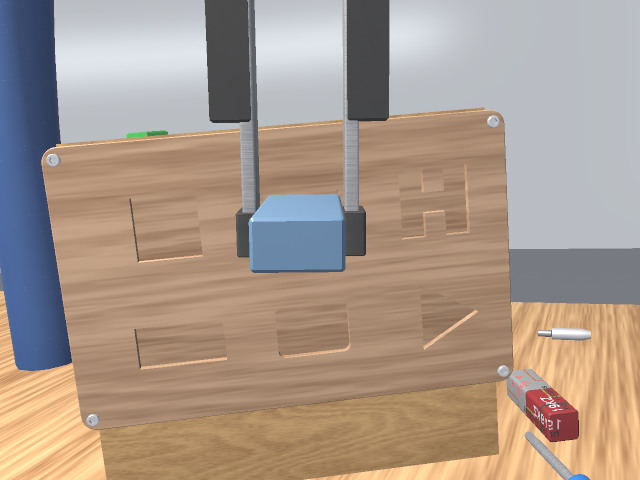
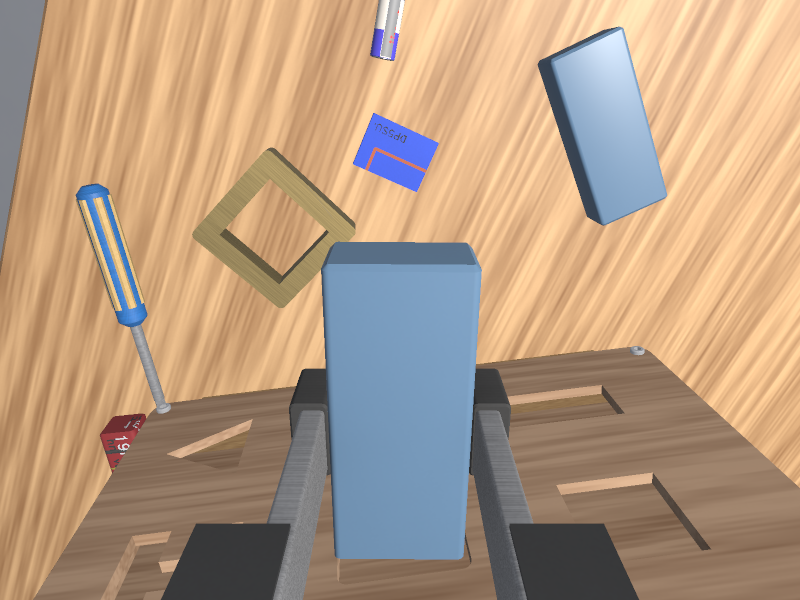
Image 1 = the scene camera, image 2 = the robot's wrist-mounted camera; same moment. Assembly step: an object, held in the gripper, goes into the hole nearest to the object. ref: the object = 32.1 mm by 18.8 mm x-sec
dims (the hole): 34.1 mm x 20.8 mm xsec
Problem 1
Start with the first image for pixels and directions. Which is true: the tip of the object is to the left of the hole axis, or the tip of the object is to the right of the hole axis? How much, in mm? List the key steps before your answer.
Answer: Tip at (304, 215), hole at (302, 214)
Gap along the axis ≈ 3.7 mm
Pushed straight in, it lands at (303, 214)
Its miss has a component of 0.9 px to the right
Scale that way ≈ 2.21 px/mm
Offset = 0.9 / 2.21 = 0.4 mm
=> 0.4 mm right
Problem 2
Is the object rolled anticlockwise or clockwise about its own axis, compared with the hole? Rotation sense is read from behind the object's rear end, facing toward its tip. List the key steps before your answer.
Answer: Across its tip, its midline runs from (270, 215) to (337, 214)
Matched to the hole, that would run from (271, 218) to (337, 212)
So it's rolled about 4° clockwise
=> clockwise
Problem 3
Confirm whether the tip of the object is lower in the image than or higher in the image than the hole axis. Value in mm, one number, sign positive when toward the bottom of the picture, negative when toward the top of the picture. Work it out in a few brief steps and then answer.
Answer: Tip at (304, 215), hole at (302, 214)
Gap along the axis ≈ 3.7 mm
Pushed straight in, it lands at (303, 214)
Its miss has a component of 0.4 px toward the top of the picture
Scale that way ≈ 2.2 px/mm
Offset = 0.4 / 2.2 = 0.2 mm
=> -0.2
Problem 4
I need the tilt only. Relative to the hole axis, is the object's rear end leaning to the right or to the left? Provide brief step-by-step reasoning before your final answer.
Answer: Tip at (304, 215)
50 mm back along its center line: (300, 233)
If it were straight, that would be at (314, 231)
The difference has a component of 13.8 px to the left
At about 2.69 px/mm, that's 13.8 / 2.69 = 5.1 mm
Its rear end leans asin(5.1 / 50) = 6° that way, so its tip points to the right
=> left
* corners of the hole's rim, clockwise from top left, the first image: (262, 195), (338, 188), (341, 233), (267, 241)
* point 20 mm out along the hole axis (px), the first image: (306, 220)
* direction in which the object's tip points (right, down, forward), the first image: [0.01, -0.17, 0.99]
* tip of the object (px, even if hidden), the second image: (399, 533)
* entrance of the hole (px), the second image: (402, 543)
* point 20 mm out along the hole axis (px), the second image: (394, 483)
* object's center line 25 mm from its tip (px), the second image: (399, 454)
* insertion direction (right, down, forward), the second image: [0.10, 0.92, 0.37]
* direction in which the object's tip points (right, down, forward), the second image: [-0.01, 0.93, 0.36]
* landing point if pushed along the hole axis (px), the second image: (400, 544)
